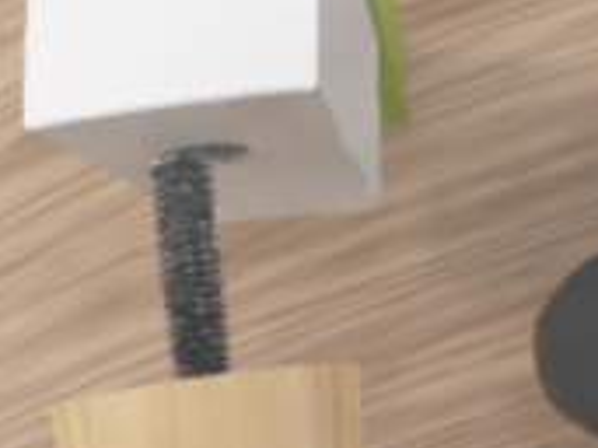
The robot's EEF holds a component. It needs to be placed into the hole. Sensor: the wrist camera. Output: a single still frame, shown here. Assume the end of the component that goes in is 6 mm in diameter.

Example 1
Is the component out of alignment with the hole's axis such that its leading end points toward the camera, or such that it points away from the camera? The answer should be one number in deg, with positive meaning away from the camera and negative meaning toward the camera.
1

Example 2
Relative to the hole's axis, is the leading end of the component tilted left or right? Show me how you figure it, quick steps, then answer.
Leading end at (181, 162)
20 mm back along its center line: (202, 377)
If it were straight, that would be at (187, 378)
The difference has a component of 14.7 px right
At about 11.14 px/mm, that's 14.7 / 11.14 = 1.3 mm
Its tail end leans asin(1.3 / 20) = 4° that way, so its leading end points left
So: left

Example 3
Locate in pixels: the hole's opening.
(209, 155)

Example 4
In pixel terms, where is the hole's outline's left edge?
(169, 158)

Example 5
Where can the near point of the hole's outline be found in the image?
(209, 145)

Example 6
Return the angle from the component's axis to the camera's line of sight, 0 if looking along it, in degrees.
75 deg

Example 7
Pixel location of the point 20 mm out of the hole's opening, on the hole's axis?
(215, 372)

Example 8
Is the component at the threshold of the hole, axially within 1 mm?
yes

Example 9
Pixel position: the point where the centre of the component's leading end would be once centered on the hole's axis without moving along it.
(209, 159)

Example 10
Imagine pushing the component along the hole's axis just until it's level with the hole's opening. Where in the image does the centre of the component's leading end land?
(181, 158)
